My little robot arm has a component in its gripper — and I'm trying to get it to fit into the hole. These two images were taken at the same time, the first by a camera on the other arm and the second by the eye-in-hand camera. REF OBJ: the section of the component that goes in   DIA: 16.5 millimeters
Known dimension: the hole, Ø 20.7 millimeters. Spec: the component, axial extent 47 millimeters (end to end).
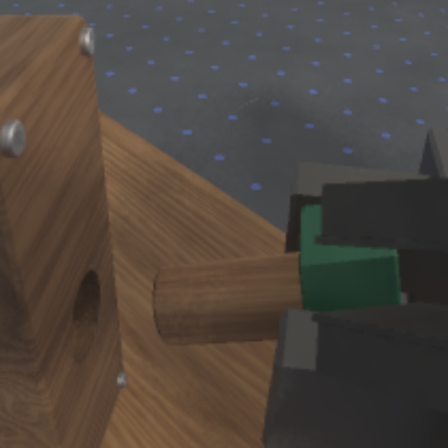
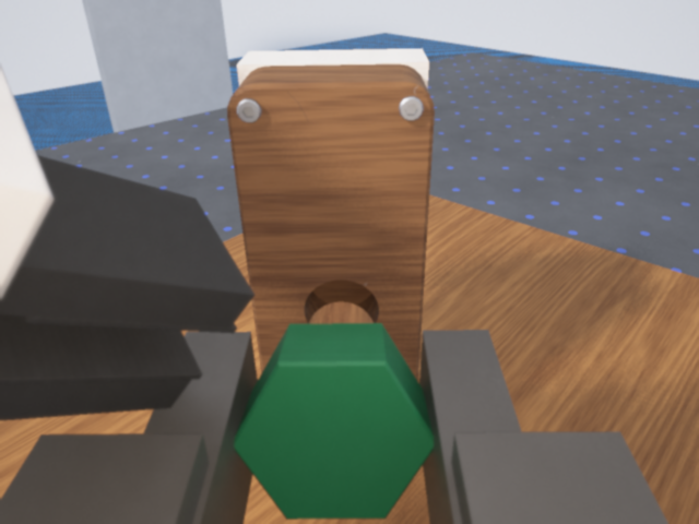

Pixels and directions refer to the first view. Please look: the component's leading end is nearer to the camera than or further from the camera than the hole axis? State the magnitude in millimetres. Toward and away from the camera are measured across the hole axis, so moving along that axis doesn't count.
Nearer, 4 mm

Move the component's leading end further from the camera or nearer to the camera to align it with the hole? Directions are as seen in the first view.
Further

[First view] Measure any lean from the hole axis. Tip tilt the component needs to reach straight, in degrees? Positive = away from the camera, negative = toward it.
-11°

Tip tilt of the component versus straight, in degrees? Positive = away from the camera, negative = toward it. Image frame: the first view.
+11°

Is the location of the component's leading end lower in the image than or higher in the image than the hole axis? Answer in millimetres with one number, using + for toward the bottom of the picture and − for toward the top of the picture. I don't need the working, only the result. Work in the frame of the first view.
-5

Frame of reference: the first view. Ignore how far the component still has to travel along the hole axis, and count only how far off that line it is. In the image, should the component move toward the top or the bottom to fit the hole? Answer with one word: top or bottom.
bottom

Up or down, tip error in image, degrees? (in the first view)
Down 11°

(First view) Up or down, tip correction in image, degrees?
Up 11°
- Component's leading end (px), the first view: (165, 305)
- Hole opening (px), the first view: (86, 316)
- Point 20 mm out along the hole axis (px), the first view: (177, 329)
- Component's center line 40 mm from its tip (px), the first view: (363, 289)
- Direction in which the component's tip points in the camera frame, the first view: [-0.91, 0.12, 0.41]
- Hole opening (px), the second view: (341, 311)
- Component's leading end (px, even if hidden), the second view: (341, 332)
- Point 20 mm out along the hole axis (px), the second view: (339, 359)
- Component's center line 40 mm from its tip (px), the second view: (335, 422)
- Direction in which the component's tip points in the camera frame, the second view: [0.01, -0.27, 0.96]
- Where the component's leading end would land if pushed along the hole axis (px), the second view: (342, 292)
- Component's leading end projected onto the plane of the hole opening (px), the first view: (84, 294)

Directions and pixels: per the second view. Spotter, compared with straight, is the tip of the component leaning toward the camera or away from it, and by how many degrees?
Away from the camera, 15°

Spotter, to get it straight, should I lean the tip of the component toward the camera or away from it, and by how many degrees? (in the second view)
Toward the camera, 15°

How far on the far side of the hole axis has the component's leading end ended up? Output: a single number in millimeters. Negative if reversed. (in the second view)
-6

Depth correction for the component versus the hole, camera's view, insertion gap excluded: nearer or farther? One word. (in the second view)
farther
